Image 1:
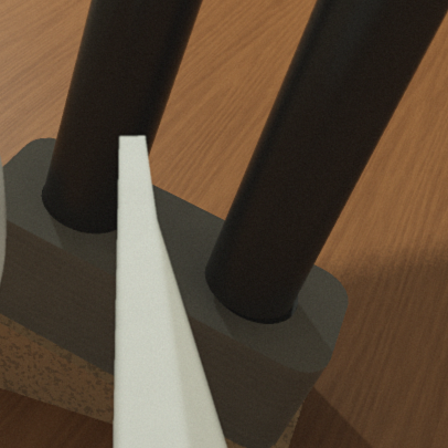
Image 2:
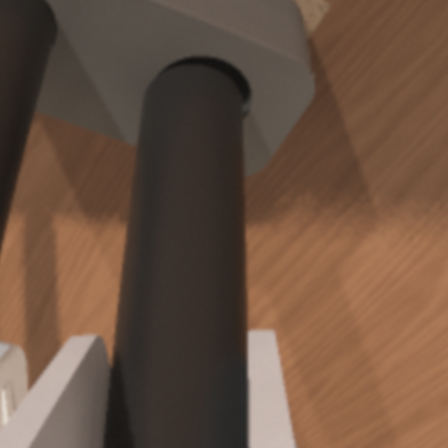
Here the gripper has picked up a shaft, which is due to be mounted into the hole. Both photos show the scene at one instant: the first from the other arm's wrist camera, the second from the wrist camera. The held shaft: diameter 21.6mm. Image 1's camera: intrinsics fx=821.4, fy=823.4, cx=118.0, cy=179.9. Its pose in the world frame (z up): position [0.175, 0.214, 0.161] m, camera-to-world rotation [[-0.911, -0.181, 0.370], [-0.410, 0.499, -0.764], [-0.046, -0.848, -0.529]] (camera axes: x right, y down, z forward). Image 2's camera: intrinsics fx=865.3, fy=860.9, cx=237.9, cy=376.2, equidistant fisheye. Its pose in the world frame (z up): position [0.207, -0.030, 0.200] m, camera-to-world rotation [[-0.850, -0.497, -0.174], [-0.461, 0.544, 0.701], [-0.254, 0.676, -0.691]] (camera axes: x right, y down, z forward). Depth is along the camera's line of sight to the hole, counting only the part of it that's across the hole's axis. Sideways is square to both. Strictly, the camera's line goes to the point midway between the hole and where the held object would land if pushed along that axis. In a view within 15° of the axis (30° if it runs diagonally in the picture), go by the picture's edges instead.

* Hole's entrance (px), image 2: (200, 98)
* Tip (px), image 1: (249, 283)
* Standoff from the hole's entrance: 1.9 mm
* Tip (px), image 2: (192, 106)

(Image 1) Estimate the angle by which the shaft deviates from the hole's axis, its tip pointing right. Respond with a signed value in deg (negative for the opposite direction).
1
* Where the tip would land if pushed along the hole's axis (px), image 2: (192, 101)
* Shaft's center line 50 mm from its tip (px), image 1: (332, 106)

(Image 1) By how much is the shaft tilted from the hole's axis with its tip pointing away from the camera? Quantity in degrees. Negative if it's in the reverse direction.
0
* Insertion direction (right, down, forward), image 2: [-0.03, -0.80, 0.60]
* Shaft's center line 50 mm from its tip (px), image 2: (184, 268)
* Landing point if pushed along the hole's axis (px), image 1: (246, 288)

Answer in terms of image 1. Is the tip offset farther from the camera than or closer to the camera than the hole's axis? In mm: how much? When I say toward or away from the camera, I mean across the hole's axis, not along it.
Closer, 1.6 mm

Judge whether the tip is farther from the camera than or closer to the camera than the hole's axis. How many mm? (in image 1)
Closer, 1.6 mm
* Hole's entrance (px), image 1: (253, 286)

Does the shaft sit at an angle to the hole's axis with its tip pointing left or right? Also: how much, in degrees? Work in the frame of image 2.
Right, 1°

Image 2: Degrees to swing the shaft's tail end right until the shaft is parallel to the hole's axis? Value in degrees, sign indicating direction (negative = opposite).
1

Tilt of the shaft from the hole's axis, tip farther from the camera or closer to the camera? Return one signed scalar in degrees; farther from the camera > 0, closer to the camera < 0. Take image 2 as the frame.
1

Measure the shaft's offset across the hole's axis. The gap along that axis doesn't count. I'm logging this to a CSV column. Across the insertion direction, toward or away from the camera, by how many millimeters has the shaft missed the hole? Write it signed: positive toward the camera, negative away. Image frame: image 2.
-0.9
